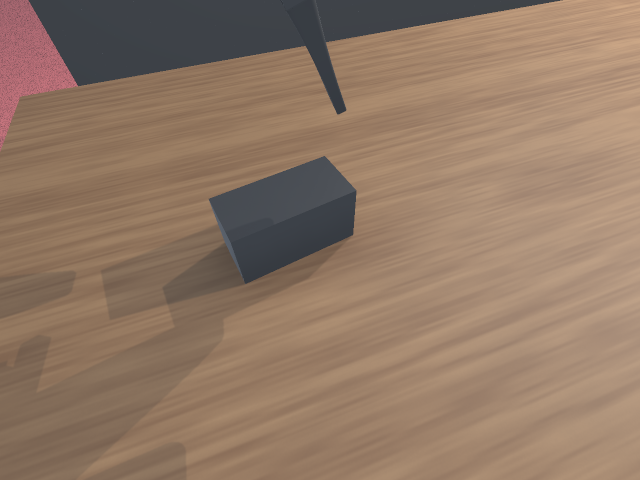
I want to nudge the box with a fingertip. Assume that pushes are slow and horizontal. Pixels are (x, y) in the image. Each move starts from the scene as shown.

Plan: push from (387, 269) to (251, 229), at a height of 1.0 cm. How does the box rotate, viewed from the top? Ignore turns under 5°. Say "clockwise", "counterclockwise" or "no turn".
clockwise

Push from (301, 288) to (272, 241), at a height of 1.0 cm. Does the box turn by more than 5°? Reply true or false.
true

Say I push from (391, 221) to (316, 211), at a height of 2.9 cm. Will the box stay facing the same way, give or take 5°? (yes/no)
no

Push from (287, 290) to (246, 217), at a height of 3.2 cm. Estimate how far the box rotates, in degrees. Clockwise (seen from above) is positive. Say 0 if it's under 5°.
35

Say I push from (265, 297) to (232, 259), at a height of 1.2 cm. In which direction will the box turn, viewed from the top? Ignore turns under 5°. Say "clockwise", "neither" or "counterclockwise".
clockwise
